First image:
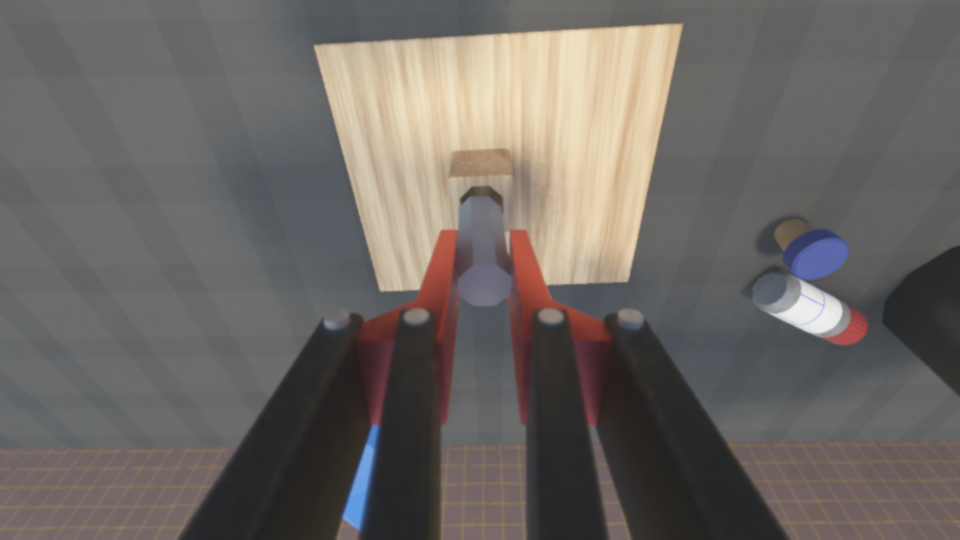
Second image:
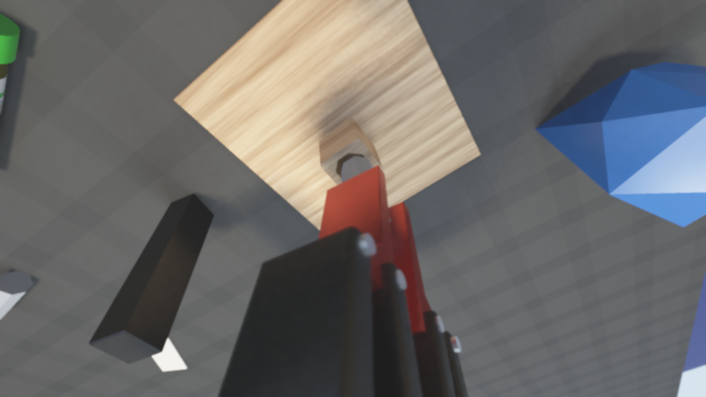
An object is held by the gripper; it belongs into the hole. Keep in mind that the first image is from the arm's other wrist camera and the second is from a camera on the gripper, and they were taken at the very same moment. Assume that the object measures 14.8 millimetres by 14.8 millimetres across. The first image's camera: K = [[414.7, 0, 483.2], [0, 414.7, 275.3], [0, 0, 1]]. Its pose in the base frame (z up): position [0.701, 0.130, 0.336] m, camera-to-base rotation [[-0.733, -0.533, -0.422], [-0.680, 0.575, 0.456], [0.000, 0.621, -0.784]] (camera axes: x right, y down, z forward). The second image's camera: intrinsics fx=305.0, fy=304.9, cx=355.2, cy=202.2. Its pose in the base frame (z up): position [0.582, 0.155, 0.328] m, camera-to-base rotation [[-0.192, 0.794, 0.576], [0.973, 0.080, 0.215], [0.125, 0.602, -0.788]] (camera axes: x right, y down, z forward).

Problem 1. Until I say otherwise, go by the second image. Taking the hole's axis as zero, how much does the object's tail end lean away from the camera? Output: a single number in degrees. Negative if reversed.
-2.4

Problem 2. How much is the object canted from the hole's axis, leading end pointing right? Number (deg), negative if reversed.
1.0
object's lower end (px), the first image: (479, 215)
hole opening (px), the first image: (481, 205)
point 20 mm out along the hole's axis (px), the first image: (481, 236)
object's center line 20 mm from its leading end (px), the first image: (481, 247)
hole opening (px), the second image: (352, 168)
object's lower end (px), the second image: (357, 171)
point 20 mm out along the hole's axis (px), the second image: (358, 192)
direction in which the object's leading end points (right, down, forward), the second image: [-0.10, -0.57, 0.81]
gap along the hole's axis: 3.5 mm
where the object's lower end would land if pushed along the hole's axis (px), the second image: (356, 167)
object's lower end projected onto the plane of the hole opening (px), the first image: (479, 210)
